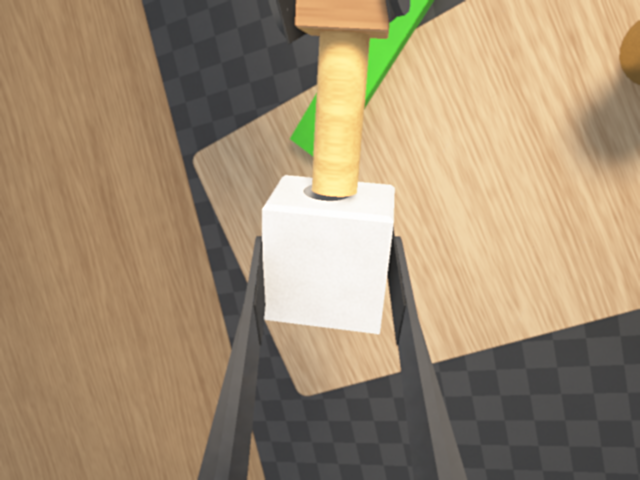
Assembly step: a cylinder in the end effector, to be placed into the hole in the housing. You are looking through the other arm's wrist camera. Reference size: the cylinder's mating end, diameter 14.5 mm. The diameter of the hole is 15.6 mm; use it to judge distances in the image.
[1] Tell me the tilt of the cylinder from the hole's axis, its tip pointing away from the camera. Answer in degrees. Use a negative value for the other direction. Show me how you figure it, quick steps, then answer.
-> If it were straight, the cylinder would be seen about 68° from end-on
It's seen about 78° from end-on
Its back end leans 78 - 68 = 10° further from the camera, so its tip points nearer to the camera
Answer: -10
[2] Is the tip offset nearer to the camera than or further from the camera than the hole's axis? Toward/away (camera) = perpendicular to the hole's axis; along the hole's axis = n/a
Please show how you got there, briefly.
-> Tip at (334, 190), hole at (326, 191)
Gap along the axis ≈ 1.7 mm
Pushed straight in, it lands at (334, 196)
Its miss has a component of 3.7 px nearer to the camera
Scale that way ≈ 1.18 px/mm
Offset = 3.7 / 1.18 = 3.1 mm
Answer: nearer
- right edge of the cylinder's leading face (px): (357, 192)
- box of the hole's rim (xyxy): [303, 183, 350, 201]
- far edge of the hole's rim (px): (327, 183)
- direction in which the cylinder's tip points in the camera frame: [-0.06, 0.95, 0.31]
